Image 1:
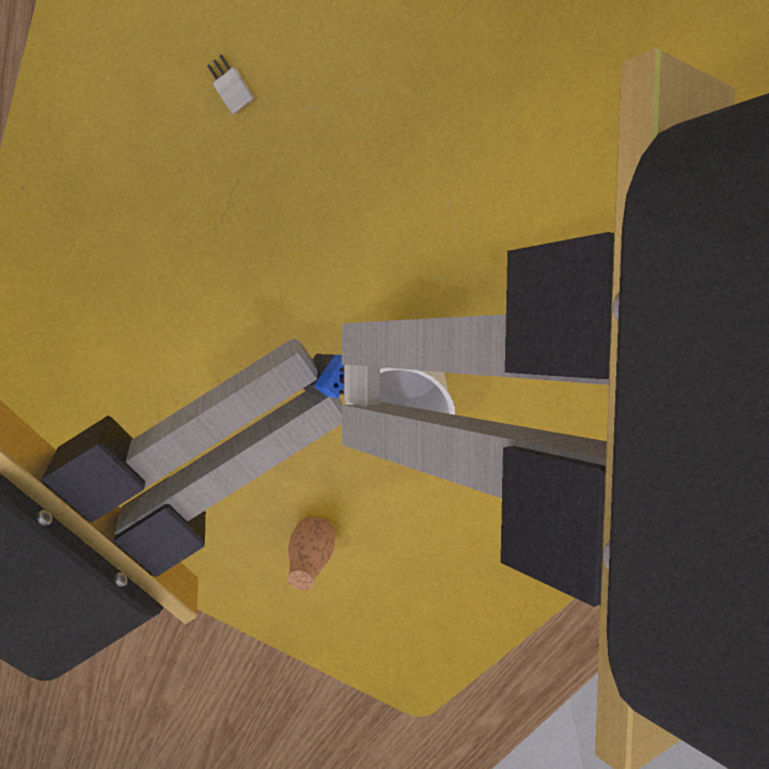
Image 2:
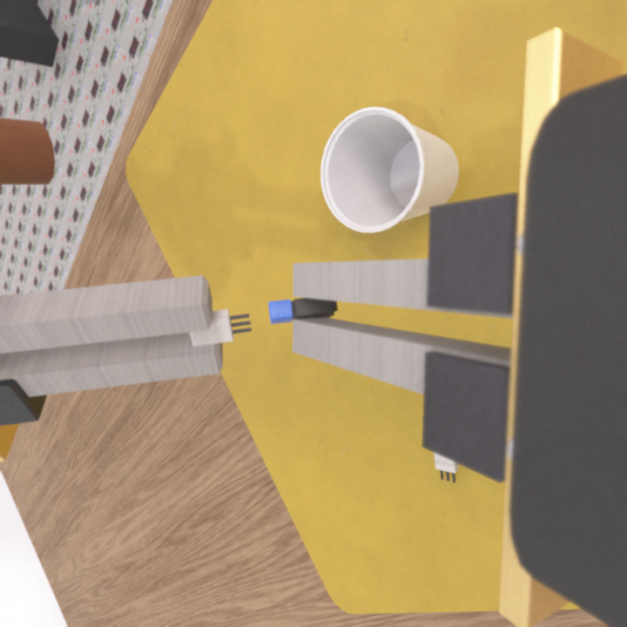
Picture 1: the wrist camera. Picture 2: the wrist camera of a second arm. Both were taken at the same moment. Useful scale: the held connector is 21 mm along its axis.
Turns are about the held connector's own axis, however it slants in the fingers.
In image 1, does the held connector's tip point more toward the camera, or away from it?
Away
